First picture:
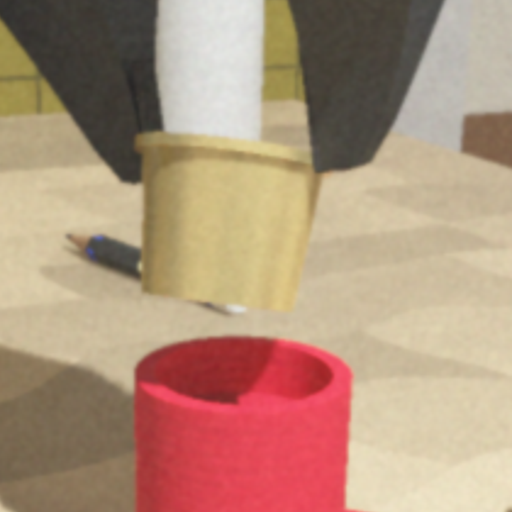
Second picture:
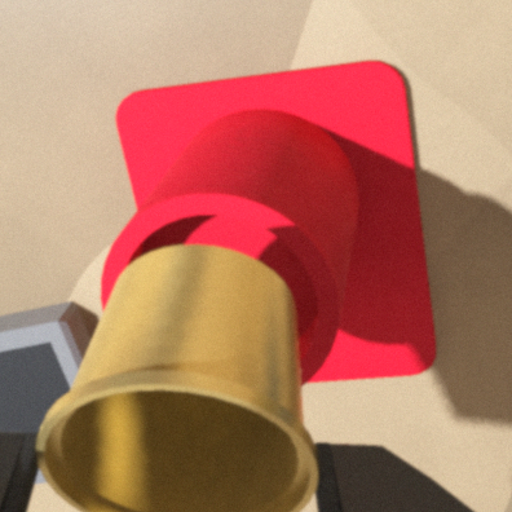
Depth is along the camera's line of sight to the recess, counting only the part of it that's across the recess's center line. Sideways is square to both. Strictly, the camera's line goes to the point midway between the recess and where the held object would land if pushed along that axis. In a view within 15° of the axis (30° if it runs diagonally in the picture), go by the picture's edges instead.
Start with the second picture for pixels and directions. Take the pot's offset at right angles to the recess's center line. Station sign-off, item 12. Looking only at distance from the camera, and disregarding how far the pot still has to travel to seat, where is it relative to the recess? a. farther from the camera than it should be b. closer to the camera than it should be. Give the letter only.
b
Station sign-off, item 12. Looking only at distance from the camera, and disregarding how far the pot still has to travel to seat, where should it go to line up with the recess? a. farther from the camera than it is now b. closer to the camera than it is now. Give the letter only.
a
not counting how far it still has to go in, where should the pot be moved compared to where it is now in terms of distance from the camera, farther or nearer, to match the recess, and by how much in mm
farther, 7.5 mm
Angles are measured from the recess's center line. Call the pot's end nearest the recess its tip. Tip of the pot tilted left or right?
Left
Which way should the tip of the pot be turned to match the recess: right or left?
Right
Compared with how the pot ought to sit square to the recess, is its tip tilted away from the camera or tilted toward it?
Toward it
